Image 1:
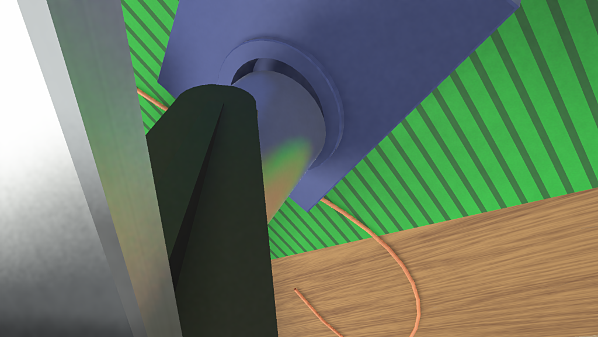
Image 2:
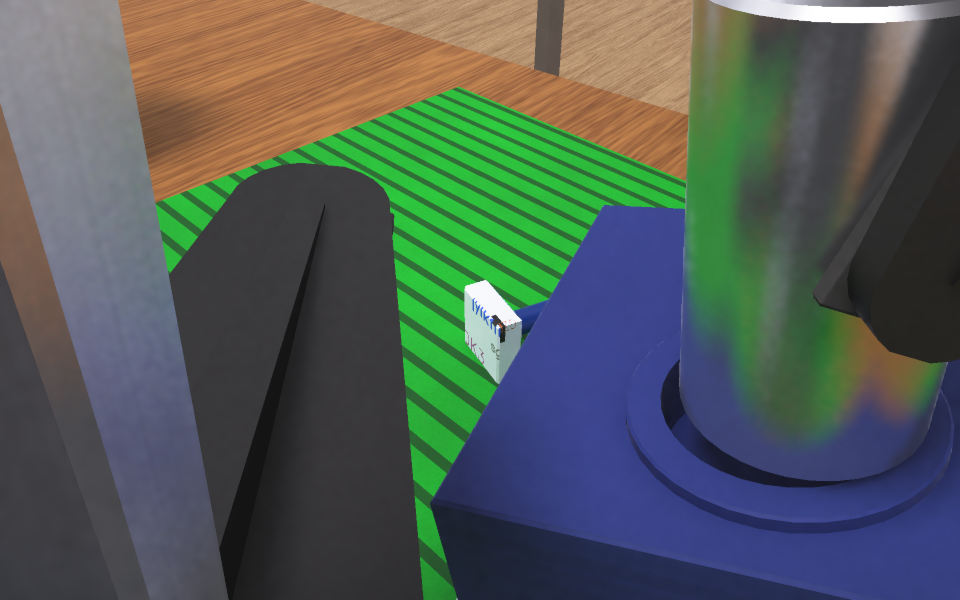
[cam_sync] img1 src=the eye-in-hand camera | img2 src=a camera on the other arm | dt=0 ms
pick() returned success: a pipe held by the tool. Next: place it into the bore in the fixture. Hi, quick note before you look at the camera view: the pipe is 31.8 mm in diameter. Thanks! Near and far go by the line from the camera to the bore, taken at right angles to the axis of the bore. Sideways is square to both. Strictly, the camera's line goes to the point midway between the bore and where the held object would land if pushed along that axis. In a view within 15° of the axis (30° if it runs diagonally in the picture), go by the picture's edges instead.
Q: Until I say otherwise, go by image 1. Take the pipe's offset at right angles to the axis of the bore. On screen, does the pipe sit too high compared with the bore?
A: No
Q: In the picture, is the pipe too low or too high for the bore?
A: It's too low in the picture.
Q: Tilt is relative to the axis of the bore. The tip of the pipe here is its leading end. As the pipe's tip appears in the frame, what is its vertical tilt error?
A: Tip tilted up
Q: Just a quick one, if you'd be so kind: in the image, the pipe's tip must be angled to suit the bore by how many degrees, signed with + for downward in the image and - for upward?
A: +3°
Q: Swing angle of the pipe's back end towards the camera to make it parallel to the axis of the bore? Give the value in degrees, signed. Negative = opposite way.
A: 0
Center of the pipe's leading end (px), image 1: (275, 122)
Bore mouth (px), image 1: (274, 111)
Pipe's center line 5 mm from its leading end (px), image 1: (267, 130)
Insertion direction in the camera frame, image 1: [0.47, -0.53, 0.71]
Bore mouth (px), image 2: (779, 399)
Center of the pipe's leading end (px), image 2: (798, 391)
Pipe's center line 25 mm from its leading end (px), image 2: (822, 235)
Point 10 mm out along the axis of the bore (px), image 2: (782, 343)
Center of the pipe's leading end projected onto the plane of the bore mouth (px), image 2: (797, 404)
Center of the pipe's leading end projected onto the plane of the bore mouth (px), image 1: (280, 118)
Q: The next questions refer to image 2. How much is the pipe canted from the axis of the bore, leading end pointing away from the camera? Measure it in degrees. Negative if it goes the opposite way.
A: 1
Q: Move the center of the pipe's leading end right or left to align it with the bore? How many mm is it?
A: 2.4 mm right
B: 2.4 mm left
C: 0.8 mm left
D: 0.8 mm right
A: B
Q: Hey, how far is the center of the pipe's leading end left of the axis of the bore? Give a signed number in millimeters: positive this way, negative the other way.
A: -2.4
